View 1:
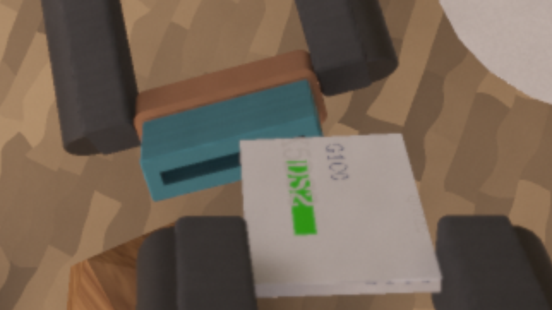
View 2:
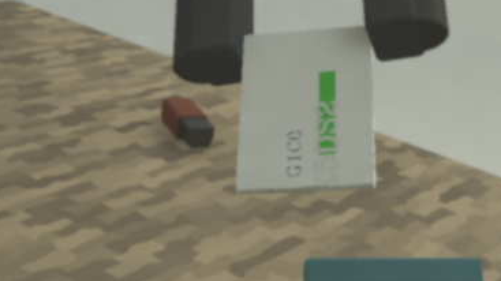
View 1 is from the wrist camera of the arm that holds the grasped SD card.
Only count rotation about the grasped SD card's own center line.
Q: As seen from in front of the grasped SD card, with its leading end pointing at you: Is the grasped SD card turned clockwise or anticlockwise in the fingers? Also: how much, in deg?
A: Clockwise, 4.3°

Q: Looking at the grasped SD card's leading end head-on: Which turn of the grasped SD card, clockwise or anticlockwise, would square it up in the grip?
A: Anticlockwise

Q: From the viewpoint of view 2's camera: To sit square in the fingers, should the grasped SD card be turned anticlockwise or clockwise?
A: Anticlockwise

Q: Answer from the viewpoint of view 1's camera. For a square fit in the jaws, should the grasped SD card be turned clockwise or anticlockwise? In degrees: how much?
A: Clockwise, 4.3°
